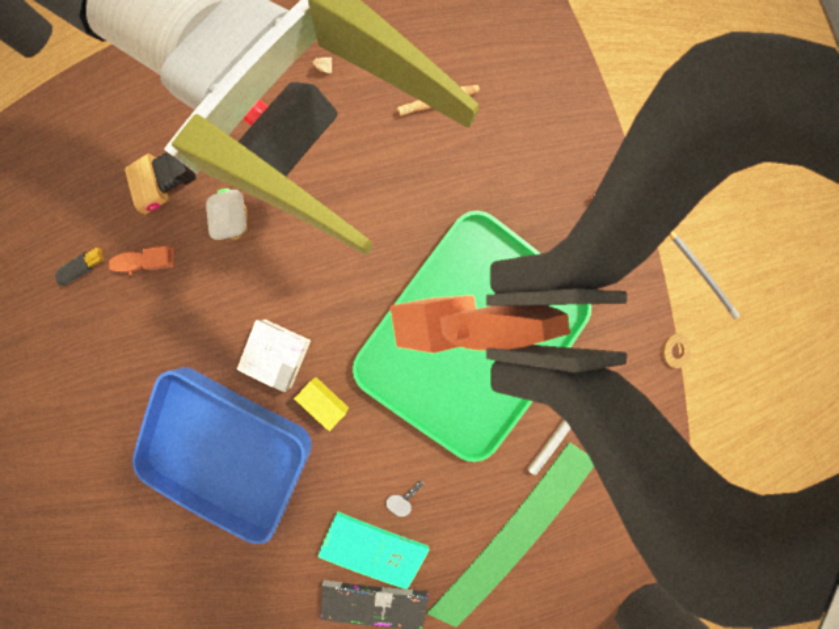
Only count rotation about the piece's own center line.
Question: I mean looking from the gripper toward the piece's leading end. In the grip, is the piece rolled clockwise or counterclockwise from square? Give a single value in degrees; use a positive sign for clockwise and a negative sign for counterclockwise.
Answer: -9
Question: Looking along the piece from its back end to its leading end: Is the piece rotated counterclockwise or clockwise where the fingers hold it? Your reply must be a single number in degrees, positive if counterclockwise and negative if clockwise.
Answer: 9
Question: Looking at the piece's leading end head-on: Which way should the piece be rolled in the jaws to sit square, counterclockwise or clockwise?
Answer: counterclockwise
